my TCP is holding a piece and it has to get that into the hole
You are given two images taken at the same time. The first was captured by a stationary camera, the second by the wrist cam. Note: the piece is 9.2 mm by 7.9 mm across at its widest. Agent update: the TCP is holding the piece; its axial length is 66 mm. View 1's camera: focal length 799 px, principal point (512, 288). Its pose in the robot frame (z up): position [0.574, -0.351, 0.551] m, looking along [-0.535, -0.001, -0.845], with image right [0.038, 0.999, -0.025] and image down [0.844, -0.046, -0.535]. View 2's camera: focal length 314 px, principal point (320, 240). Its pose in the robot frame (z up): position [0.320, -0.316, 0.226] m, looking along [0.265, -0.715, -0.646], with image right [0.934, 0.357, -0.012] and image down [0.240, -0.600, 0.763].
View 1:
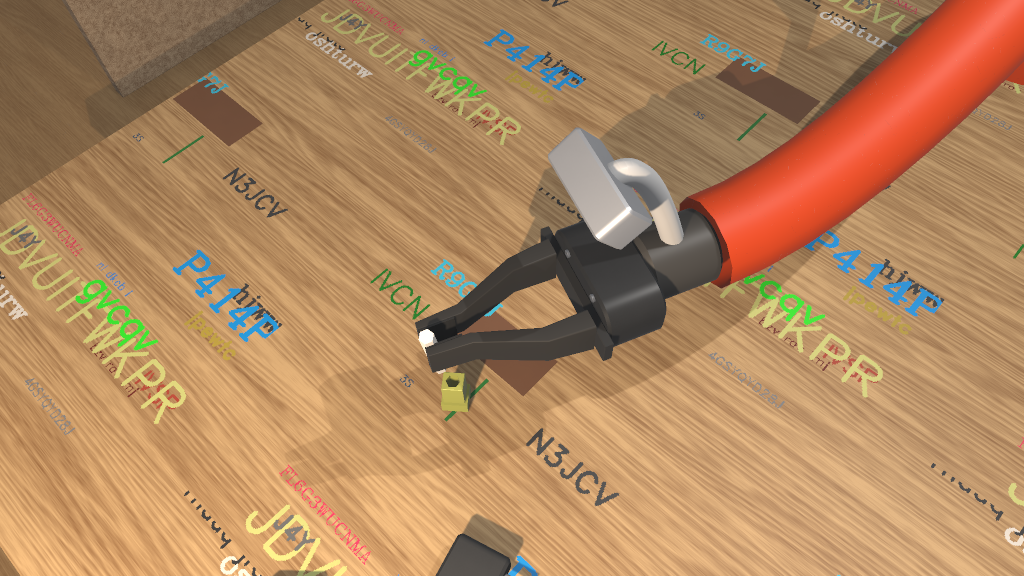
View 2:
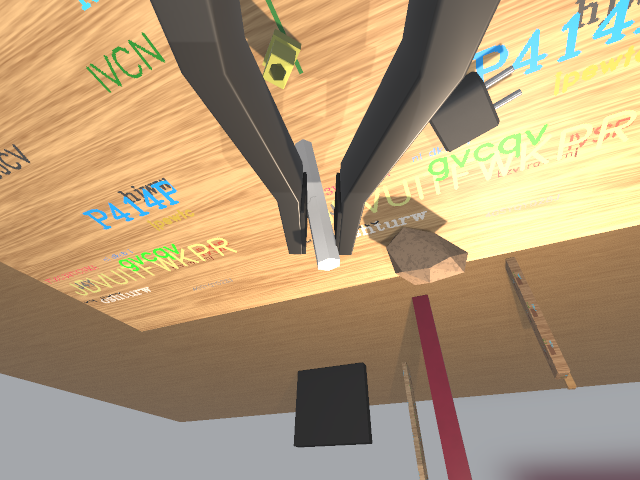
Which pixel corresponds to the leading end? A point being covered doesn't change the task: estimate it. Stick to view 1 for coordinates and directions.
(440, 367)
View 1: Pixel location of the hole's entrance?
(452, 381)
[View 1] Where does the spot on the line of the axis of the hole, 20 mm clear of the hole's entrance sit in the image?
(450, 368)
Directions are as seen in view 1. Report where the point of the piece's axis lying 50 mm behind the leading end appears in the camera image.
(430, 344)
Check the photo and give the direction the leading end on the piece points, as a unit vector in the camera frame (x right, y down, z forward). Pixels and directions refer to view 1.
[0.04, 0.35, 0.94]
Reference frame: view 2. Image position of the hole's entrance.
(277, 72)
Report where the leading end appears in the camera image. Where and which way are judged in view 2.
(303, 147)
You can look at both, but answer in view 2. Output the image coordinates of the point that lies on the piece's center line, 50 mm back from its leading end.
(321, 229)
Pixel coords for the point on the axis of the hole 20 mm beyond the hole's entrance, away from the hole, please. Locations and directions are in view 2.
(273, 87)
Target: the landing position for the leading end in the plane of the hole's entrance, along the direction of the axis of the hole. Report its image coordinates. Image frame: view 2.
(308, 88)
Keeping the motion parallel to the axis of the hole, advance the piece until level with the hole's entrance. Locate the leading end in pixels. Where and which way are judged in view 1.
(449, 406)
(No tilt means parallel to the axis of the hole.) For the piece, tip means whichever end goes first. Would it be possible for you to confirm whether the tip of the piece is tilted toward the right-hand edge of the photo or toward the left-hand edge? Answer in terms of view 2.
It is tilted toward the left-hand edge.
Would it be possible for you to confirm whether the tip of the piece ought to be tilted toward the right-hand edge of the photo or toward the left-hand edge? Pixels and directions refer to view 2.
It ought to be tilted toward the right-hand edge.
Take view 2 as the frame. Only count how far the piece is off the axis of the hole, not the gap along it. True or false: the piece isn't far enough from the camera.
False
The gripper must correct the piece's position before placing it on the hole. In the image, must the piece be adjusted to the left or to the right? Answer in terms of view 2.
To the left
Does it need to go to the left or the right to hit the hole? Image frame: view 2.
left
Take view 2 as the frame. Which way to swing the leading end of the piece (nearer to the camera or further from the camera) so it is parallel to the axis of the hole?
Further
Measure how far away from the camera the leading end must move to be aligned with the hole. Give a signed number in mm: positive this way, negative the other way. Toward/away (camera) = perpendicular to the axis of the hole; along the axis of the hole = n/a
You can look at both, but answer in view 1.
18.9
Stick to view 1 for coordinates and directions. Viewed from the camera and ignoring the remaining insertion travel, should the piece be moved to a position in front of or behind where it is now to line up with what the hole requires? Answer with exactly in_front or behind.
behind
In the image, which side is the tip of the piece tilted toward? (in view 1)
Right
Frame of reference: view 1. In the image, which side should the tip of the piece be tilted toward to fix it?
Left
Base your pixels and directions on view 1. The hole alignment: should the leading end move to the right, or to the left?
Right
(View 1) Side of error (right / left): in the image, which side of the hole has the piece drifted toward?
Left
